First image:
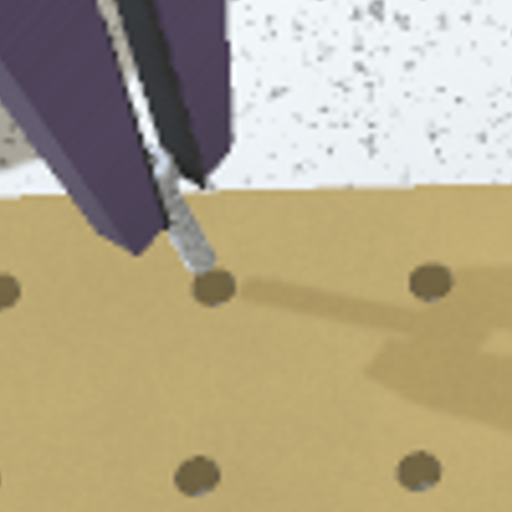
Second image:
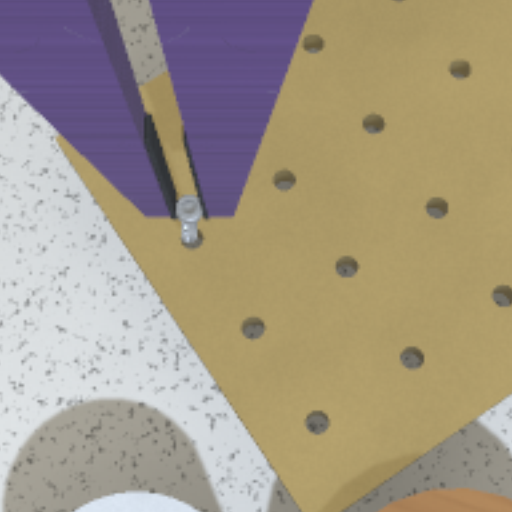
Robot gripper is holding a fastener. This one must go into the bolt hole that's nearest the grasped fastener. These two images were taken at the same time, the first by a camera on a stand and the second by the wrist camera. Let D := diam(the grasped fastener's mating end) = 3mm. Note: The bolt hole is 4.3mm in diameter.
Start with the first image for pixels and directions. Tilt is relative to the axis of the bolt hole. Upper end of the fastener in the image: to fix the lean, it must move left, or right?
right
